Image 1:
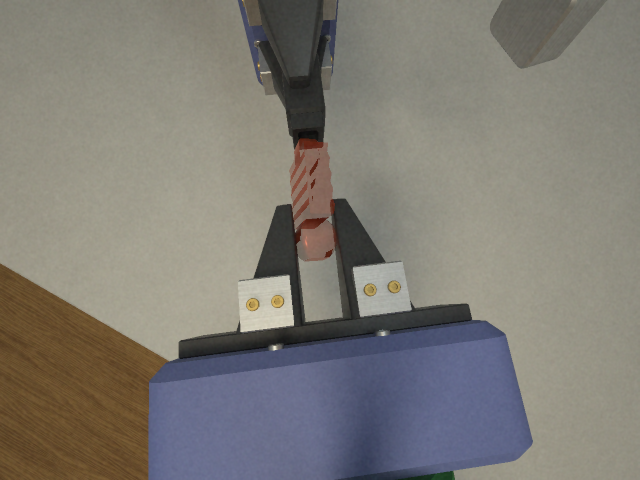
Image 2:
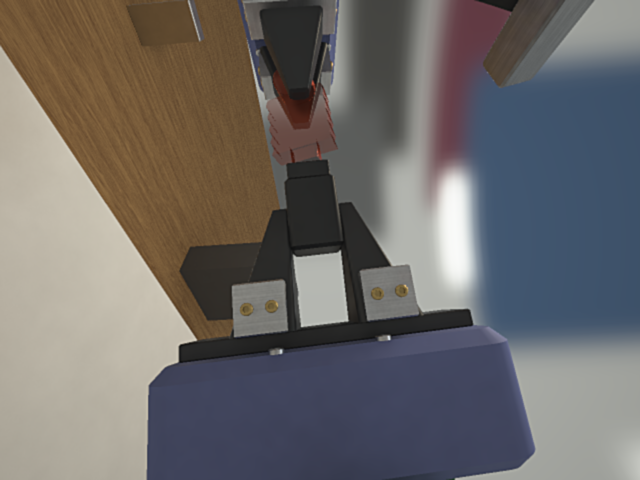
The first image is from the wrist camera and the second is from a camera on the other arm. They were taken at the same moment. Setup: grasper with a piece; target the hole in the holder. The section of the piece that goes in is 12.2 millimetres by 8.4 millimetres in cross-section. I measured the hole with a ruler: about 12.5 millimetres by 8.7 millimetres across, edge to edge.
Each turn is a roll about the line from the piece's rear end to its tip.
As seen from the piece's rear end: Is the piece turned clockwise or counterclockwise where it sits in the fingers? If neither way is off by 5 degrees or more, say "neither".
clockwise
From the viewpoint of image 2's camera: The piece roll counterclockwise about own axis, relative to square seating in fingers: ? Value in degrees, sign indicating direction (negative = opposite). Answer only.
16
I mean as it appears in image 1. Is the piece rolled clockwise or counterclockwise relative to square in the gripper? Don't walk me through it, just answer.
clockwise
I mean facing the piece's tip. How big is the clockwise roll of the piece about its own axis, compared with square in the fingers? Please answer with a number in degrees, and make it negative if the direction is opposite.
-16
